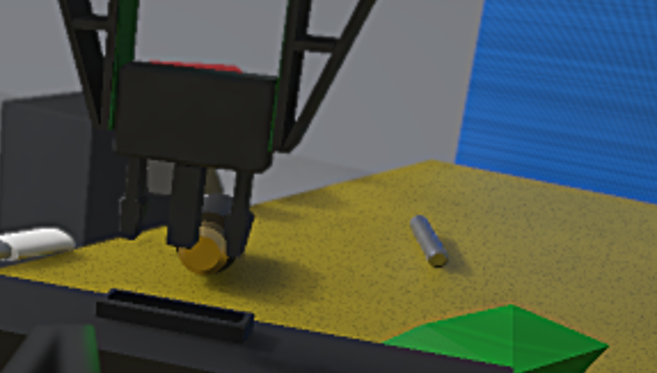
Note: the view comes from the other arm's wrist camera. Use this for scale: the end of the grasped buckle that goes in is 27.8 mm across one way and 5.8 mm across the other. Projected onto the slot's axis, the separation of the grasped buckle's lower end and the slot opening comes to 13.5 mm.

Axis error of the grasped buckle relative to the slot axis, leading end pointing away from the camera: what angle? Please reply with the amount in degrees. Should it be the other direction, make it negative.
0

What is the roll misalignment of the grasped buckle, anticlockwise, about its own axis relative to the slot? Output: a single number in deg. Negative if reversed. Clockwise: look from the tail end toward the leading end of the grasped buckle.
0
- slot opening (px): [175, 306]
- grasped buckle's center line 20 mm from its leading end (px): [192, 149]
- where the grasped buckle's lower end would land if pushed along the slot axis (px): [175, 306]
